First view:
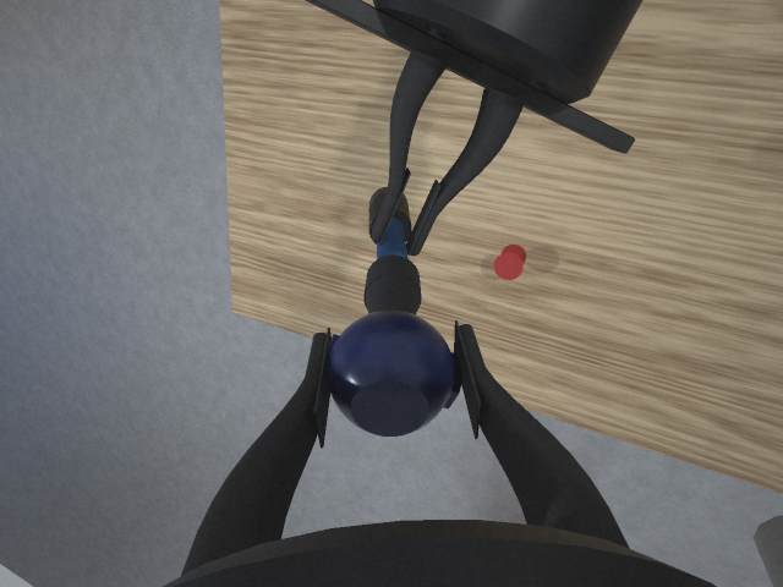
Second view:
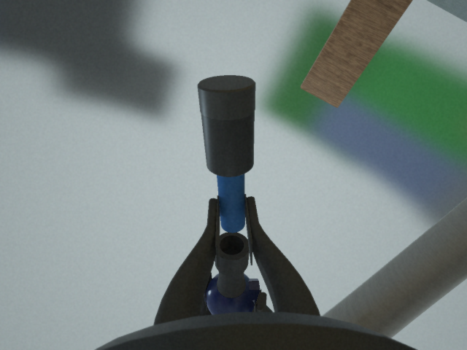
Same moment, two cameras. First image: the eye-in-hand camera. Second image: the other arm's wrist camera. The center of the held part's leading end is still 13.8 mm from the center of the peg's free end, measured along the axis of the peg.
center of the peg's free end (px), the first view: x=392, y=265
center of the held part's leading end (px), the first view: x=393, y=278
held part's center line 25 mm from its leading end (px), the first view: x=392, y=318
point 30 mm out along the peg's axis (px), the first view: x=396, y=308
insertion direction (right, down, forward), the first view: [-0.03, -0.51, 0.86]
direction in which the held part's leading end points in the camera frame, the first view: [0.01, -0.51, 0.86]
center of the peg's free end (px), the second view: x=232, y=223
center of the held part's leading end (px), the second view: x=231, y=244
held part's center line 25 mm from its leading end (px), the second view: x=231, y=273
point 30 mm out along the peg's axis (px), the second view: x=234, y=261
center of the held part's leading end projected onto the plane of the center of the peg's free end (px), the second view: x=230, y=226
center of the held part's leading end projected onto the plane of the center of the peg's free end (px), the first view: x=391, y=260
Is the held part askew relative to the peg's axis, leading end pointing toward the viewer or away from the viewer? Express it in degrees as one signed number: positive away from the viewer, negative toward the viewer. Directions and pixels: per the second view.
-1
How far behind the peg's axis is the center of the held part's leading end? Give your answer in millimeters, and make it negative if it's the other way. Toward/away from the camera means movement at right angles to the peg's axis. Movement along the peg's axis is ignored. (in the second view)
-2
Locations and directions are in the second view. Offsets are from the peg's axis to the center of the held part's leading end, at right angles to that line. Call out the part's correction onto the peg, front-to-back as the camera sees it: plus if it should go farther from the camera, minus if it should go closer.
+2 mm
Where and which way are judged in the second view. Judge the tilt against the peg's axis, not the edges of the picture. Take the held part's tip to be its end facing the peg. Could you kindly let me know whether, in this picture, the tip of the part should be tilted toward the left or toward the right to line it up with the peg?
The tip should be tilted toward the left.
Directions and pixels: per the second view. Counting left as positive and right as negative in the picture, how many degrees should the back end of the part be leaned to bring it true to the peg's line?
-3°
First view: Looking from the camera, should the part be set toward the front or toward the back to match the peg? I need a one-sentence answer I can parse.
It should be set toward the back.
